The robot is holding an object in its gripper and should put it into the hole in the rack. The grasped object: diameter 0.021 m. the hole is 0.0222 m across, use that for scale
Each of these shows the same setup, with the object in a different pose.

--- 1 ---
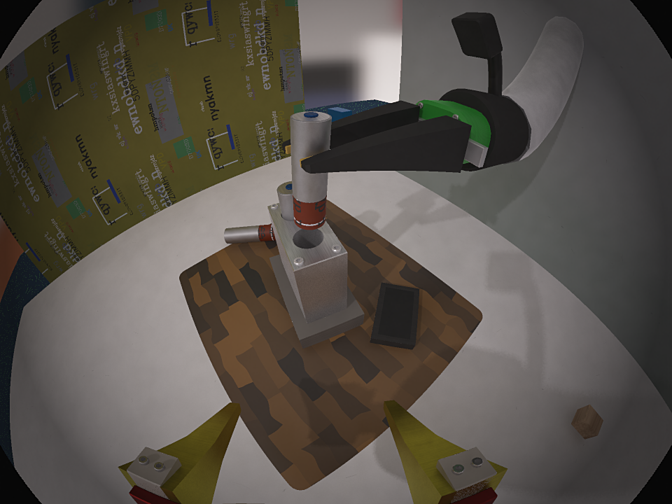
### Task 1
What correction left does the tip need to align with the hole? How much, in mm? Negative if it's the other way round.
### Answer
2.7
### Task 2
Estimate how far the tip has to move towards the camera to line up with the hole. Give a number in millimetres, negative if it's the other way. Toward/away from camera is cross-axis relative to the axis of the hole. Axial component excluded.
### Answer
0.5
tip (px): (309, 219)
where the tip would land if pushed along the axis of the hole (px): (311, 236)

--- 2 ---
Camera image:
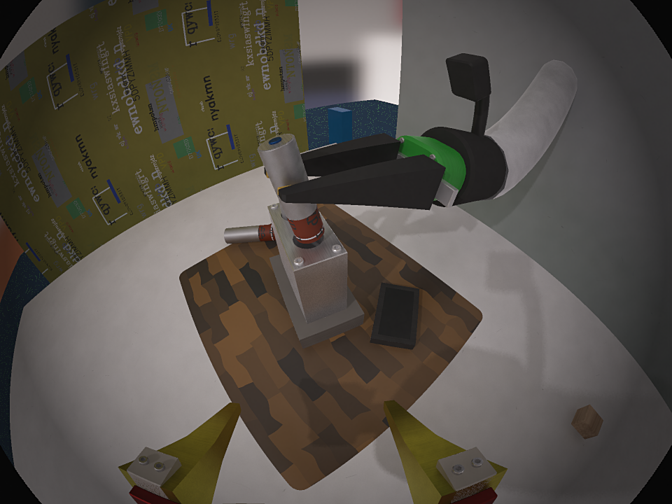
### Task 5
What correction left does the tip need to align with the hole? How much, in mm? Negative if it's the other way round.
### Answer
1.9
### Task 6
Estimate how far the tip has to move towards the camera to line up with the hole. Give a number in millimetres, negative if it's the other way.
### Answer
0.6
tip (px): (310, 232)
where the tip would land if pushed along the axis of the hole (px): (310, 236)

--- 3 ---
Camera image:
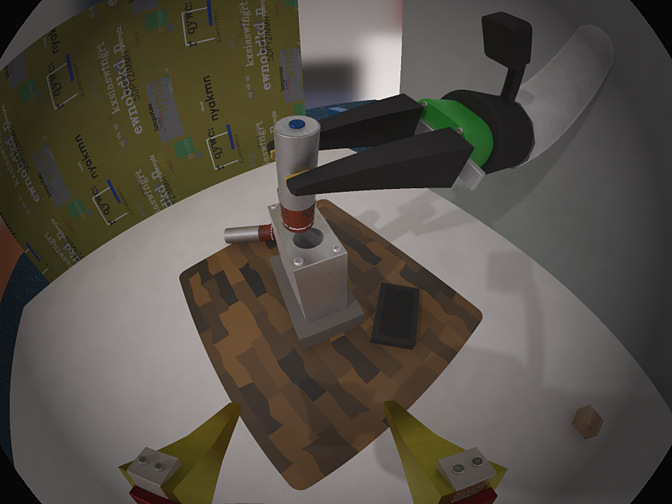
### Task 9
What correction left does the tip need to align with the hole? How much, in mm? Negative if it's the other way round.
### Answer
-4.9
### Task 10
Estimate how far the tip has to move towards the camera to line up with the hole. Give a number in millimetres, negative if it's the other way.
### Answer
-1.2
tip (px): (298, 220)
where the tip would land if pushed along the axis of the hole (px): (301, 239)

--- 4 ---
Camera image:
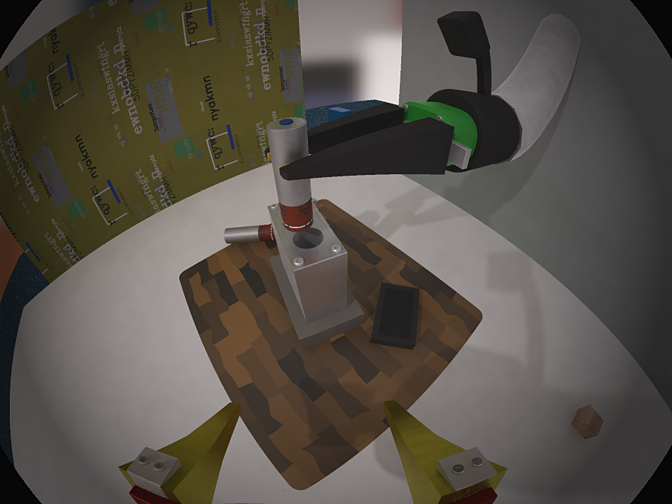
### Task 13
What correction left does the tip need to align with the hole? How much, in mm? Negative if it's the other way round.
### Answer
-5.1
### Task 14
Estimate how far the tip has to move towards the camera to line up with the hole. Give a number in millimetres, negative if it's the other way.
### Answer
4.1
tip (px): (298, 221)
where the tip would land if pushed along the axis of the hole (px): (300, 235)
